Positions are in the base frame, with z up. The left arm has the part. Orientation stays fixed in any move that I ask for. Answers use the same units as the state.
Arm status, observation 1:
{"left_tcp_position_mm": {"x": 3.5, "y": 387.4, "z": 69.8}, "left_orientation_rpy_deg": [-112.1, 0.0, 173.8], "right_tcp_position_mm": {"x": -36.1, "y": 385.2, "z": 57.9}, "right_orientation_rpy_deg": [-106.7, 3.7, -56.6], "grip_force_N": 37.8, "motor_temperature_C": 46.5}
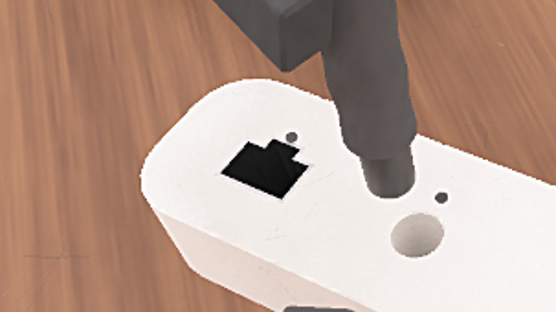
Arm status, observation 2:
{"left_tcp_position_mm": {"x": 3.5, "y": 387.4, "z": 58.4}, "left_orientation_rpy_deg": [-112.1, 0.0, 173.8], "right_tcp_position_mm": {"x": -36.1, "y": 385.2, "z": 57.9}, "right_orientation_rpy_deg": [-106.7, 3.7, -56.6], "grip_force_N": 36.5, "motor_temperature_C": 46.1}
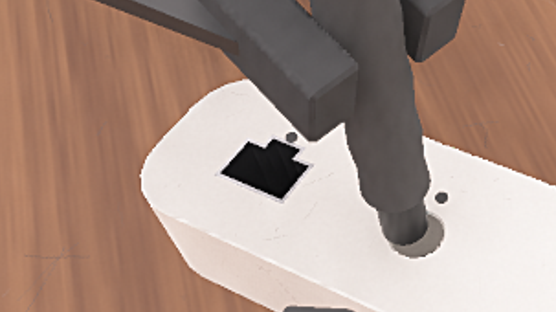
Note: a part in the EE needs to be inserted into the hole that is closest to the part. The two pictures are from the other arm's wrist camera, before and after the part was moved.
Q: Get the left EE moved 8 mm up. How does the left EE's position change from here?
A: {"x": 0.0, "y": 0.0, "z": 8.0}

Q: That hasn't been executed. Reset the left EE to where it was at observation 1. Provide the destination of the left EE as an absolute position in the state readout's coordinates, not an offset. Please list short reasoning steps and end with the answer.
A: Now at {"x": 3.5, "y": 387.4, "z": 58.4}
Move by {"x": 0.0, "y": 0.0, "z": 11.4}
x: 3.5 + 0.0 = 3.5
y: 387.4 + 0.0 = 387.4
z: 58.4 + 11.4 = 69.8
So: {"x": 3.5, "y": 387.4, "z": 69.8}
